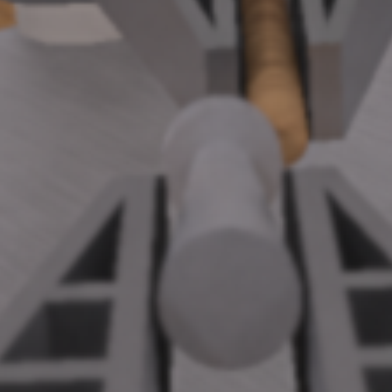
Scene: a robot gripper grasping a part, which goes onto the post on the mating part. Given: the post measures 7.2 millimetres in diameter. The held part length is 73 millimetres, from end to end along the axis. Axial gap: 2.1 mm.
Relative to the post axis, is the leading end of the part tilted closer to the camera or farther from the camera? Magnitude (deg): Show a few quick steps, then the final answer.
If it were straight, the part would be seen about 22° from end-on
It's seen about 10° from end-on
Its back end leans 22 - 10 = 12° closer to the camera, so its leading end points farther from the camera
Answer: farther, 12 degrees
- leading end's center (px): [221, 153]
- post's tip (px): [280, 145]
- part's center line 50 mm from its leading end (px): [226, 240]
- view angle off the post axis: 22 degrees
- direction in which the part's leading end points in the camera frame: [0.01, -0.04, 1.00]
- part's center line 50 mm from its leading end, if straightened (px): [229, 348]
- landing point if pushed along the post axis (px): [220, 146]
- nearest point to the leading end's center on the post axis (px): [281, 152]
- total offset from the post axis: 7.4 mm
